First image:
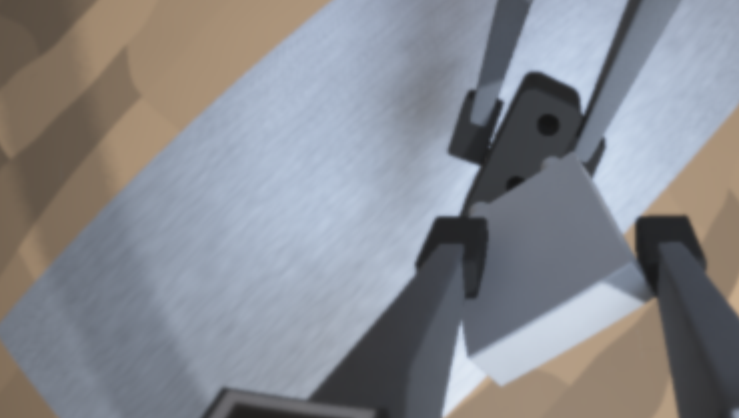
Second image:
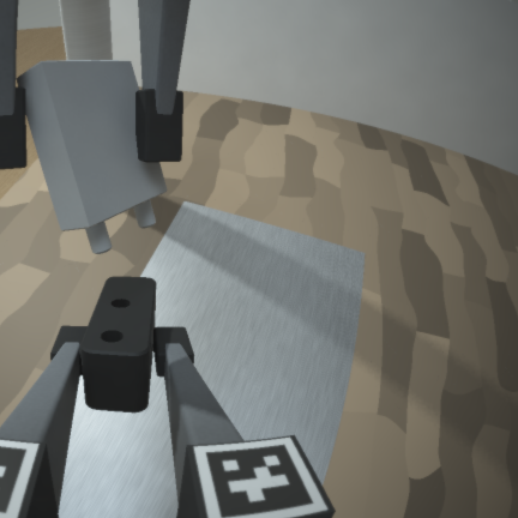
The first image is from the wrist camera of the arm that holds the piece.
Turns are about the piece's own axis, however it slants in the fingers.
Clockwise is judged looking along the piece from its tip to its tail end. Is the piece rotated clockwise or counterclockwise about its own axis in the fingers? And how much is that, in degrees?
Clockwise, 29°

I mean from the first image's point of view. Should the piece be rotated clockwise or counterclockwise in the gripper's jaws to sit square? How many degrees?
Clockwise, 29°
